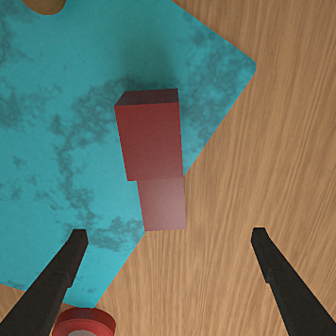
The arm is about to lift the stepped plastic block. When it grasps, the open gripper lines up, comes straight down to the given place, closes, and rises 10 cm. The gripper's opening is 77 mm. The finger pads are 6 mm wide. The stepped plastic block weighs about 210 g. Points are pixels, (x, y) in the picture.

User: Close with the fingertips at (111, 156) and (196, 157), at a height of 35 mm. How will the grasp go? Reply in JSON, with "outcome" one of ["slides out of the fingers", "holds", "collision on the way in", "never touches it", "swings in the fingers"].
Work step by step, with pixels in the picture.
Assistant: Way in: clear.
The fingers overlap it by 18 mm from their tips.
Width at the pads: 49 mm
Once gripped, the pads press on it about 5° from head-on.
Weight: about 210 g
Center of mass: (155, 150), 1 mm horizontally from the middle of where it's gripped
The pads can hold that.
Answer: {"outcome": "holds"}
